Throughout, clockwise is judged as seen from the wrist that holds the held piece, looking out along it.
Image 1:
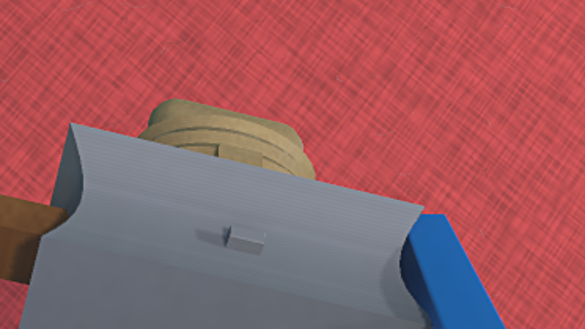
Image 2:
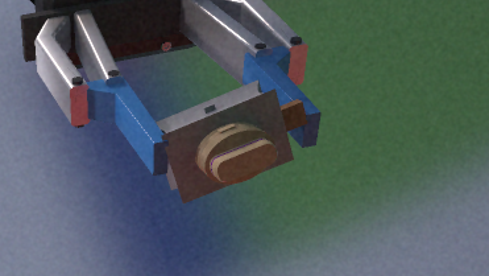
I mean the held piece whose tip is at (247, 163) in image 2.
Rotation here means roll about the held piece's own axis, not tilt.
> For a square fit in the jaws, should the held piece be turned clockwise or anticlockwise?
anticlockwise
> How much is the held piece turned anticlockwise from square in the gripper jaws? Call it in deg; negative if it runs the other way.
-14
